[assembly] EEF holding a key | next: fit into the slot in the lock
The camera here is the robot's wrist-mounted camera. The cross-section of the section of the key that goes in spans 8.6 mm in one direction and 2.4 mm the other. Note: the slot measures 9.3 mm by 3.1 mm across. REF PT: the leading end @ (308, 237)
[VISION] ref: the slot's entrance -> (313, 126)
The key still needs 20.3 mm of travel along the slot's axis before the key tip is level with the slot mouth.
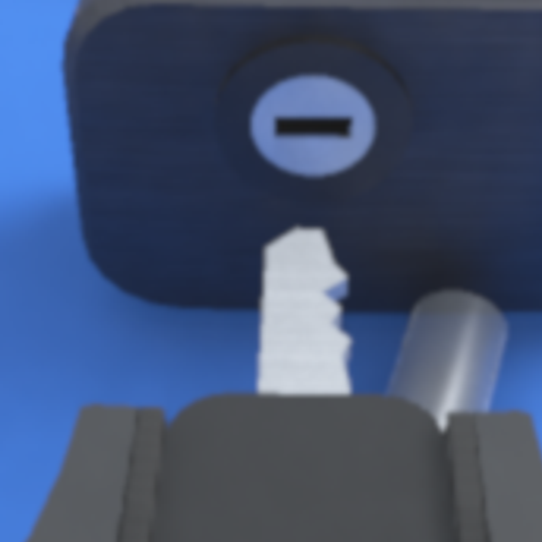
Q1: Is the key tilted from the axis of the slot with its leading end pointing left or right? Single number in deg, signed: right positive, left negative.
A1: 0
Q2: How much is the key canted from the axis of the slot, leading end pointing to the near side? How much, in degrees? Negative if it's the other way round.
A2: 0
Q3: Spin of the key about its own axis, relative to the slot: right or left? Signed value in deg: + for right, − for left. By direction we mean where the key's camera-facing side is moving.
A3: 0
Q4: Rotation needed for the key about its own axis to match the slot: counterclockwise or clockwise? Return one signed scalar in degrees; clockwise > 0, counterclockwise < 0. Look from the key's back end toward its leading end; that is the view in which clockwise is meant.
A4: 0
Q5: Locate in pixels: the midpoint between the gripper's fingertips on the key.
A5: (305, 425)
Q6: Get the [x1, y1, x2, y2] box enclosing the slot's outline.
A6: [274, 115, 352, 137]
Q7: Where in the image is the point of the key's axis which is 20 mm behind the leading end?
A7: (306, 376)
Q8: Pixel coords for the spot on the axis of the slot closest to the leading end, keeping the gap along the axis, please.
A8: (310, 238)
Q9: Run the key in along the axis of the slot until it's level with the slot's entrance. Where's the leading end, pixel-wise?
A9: (311, 125)
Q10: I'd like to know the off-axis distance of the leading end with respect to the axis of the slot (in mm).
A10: 0.2
